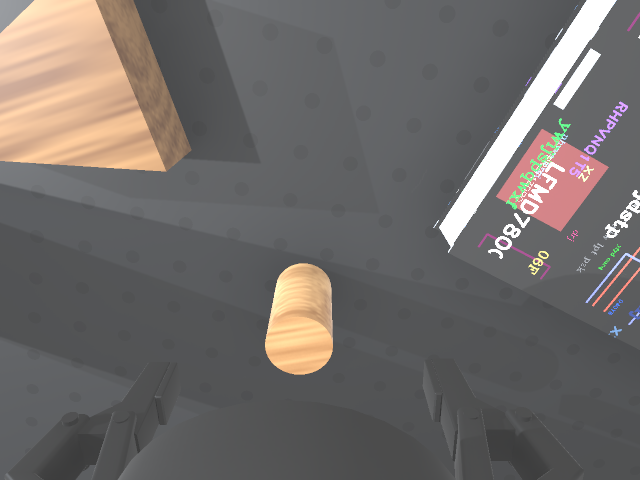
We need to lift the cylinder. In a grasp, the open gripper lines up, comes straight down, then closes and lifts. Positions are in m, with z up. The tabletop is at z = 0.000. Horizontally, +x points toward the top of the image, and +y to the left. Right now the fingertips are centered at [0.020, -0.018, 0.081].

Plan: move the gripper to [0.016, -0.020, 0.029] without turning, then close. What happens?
It's held firmly, and lifts cleanly.

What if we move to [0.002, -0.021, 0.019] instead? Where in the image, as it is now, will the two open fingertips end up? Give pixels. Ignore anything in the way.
[222, 325] and [402, 323]

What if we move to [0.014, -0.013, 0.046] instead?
[190, 334] and [393, 332]
